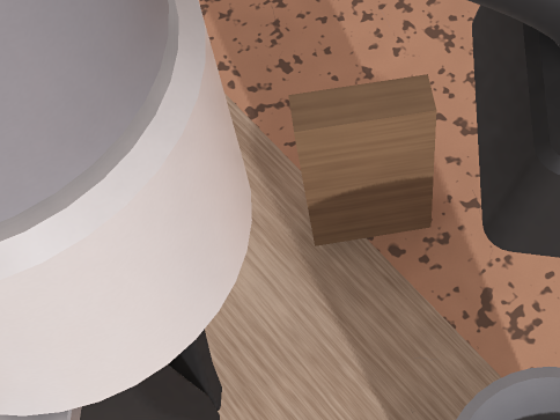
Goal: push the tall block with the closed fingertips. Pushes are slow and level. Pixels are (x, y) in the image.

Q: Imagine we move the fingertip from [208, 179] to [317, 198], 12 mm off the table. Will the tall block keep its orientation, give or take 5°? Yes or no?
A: Yes
